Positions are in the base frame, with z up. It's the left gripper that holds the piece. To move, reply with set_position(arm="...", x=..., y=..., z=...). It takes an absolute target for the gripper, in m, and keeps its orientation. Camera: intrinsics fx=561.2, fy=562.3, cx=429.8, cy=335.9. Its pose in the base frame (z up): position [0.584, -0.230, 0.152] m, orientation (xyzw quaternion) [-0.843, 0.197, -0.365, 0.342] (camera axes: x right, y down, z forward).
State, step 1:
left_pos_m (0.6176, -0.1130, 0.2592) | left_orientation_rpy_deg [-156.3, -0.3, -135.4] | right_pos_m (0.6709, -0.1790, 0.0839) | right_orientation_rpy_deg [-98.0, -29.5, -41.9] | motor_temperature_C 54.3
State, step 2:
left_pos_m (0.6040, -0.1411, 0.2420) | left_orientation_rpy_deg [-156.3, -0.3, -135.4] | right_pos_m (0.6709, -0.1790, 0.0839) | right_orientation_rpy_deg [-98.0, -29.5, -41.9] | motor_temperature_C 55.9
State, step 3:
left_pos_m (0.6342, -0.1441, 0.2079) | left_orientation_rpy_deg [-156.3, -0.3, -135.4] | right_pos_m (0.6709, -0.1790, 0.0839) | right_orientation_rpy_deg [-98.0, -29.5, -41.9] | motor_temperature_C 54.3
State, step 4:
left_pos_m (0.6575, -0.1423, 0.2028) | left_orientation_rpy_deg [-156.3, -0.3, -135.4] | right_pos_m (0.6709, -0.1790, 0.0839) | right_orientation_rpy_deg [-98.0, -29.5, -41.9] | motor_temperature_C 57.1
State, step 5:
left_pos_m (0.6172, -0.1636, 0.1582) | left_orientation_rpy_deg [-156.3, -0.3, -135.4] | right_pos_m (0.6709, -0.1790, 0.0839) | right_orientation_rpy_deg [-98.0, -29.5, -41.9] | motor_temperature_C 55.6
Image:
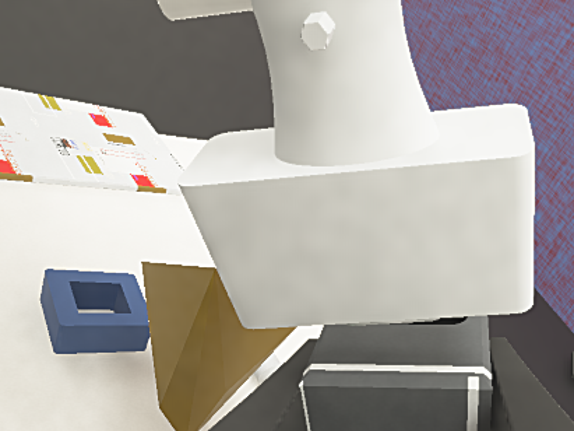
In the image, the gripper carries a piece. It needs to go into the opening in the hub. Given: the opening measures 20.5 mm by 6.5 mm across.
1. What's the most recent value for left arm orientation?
[-156.3, -0.3, -135.4]
